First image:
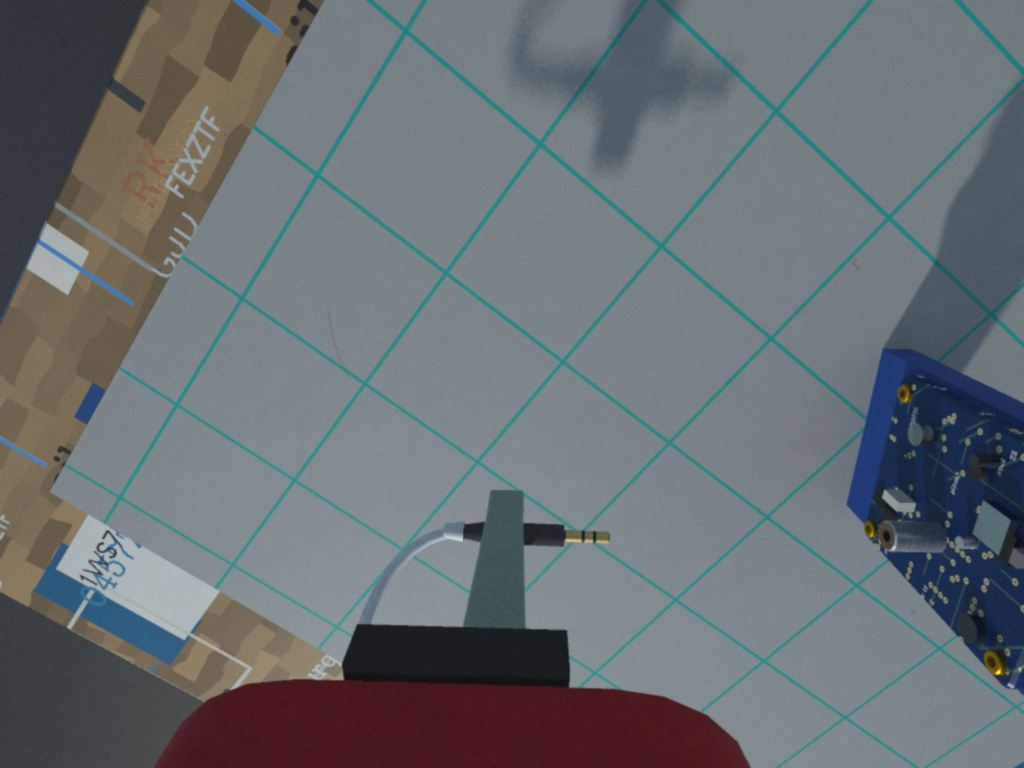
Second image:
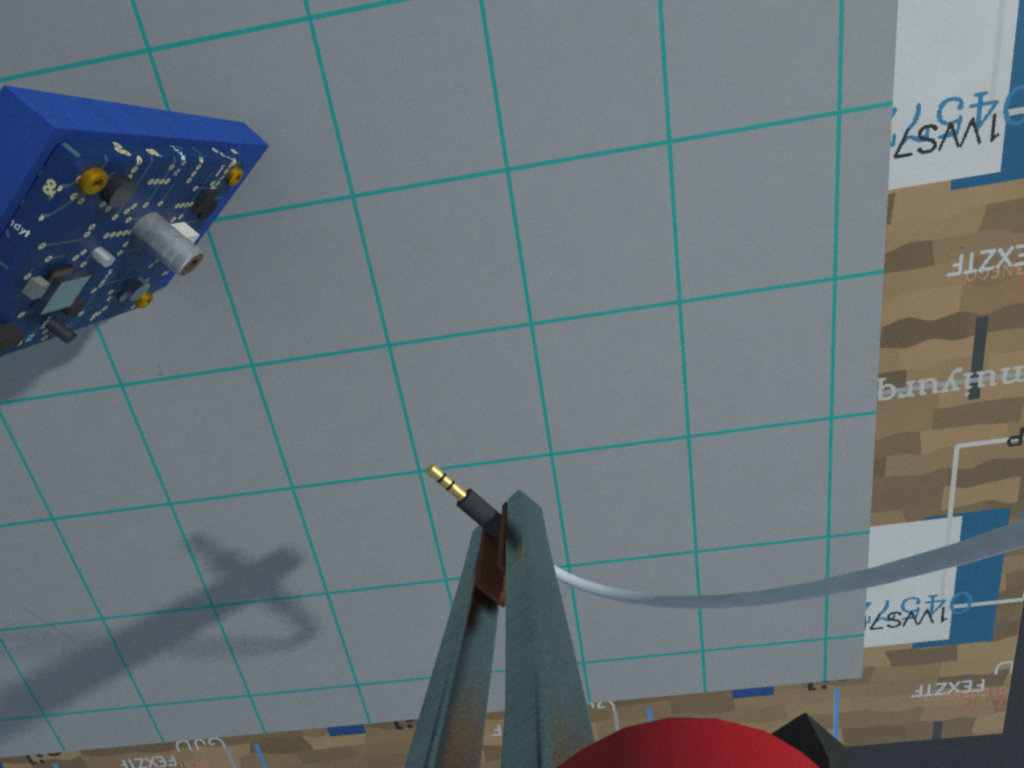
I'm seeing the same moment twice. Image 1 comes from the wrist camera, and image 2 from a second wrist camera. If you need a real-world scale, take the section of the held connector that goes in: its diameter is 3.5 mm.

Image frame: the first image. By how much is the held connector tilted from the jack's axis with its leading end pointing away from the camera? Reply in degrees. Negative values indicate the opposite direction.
1

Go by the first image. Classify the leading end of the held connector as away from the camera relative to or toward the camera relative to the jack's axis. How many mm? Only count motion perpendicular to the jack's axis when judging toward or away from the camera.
toward, 3 mm

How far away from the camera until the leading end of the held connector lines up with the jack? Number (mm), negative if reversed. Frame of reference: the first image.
3
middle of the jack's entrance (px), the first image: [886, 535]
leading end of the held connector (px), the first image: [609, 537]
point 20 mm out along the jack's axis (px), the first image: [820, 534]
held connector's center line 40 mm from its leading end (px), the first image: [478, 532]
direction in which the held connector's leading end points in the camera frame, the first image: [1.00, 0.04, -0.02]
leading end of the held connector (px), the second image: [429, 467]
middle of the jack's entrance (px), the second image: [192, 264]
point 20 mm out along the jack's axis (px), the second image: [252, 314]
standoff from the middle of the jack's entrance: 85 mm
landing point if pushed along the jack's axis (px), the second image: [184, 265]
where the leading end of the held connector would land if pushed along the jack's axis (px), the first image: [893, 544]

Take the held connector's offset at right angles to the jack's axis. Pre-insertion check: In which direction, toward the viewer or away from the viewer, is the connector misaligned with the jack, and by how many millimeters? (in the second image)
Toward the viewer, 4 mm
